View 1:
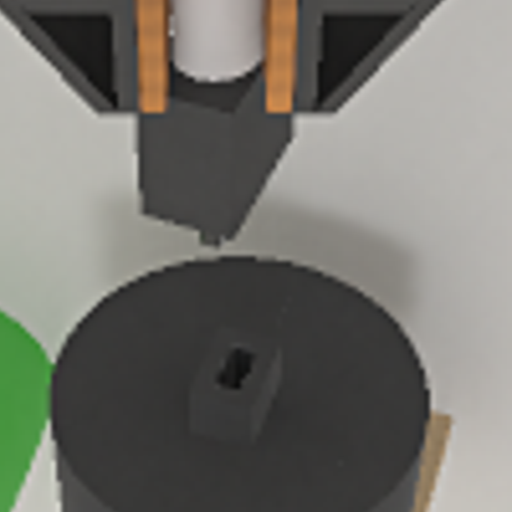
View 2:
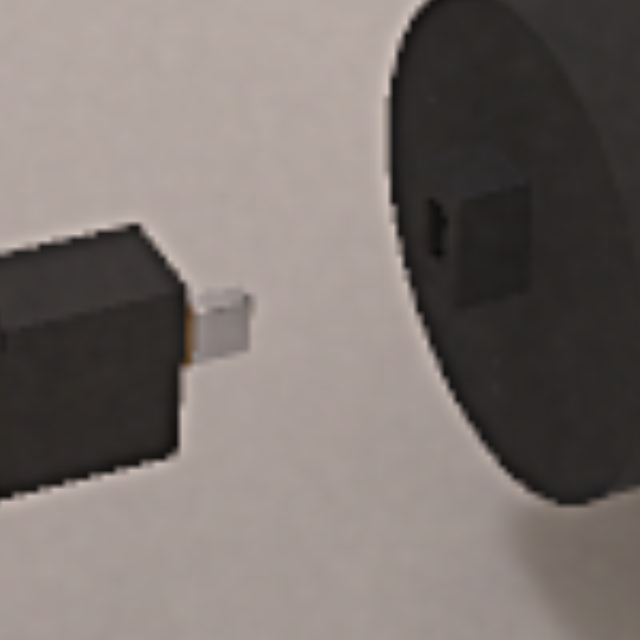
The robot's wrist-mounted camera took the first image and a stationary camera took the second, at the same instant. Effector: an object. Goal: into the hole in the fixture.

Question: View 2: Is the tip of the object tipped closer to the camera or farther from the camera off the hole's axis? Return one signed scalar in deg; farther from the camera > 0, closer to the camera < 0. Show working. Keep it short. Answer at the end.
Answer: If it were straight, the object would be seen about 69° from end-on
It's seen about 67° from end-on
Its rear end leans 69 - 67 = 2° closer to the camera, so its tip points farther from the camera
Answer: 2
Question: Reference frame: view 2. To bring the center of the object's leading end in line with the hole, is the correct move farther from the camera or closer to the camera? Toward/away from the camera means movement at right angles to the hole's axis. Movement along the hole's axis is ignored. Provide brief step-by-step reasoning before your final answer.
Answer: View 2: tip at [244, 318], hole at [435, 234]
View 1: tip at [219, 230], hole at [236, 366]
Let g be the gap along the axis, d the offset away from view 2's camera, and s the offset downward in view 2
s ≈ 2.4 mm
In view 2 it looks 15.1 mm out along the axis: 0.91 g + 0.41 d = 15.1
In view 1 it looks -1.8 mm across the axis (right is positive): 0.95 d - 0.31 s = -1.8
Solving: g = 17.1 mm, d = -1.1 mm
Answer: Farther
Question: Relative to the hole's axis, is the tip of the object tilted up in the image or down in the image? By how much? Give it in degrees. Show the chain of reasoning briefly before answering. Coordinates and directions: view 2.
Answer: Tip at [244, 318]
10 mm back along its center line: [119, 348]
If it were straight, that would be at [119, 352]
The difference has a component of 3.7 px up in the image
At about 13.96 px/mm, that's 3.7 / 13.96 = 0.3 mm
Its rear end leans asin(0.3 / 10) = 2° that way, so its tip points down in the image
Answer: 2° down
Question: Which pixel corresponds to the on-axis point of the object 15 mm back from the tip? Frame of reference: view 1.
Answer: [218, 106]
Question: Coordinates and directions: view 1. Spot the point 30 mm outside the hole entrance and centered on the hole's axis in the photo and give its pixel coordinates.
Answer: [240, 136]
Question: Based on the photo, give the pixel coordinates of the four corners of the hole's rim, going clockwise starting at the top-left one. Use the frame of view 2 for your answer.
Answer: [429, 195], [445, 211], [442, 273], [427, 257]
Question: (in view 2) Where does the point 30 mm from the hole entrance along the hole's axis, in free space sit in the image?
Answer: [70, 331]
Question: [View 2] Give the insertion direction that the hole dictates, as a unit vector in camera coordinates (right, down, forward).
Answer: [0.88, -0.18, 0.44]
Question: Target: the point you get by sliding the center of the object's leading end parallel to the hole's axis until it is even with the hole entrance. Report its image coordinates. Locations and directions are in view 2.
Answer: [449, 263]
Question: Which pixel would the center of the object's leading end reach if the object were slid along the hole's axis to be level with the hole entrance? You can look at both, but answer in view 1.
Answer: [218, 352]
